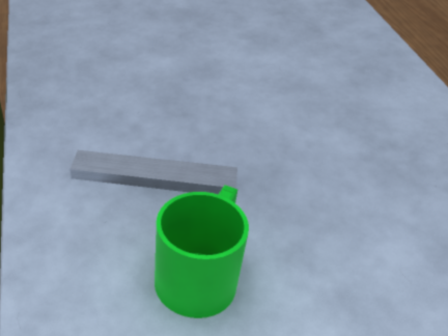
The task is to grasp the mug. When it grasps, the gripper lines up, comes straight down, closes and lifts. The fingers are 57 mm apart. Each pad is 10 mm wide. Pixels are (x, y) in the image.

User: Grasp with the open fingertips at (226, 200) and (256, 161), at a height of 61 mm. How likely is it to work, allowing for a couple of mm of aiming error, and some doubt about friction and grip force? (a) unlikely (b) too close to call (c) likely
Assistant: a
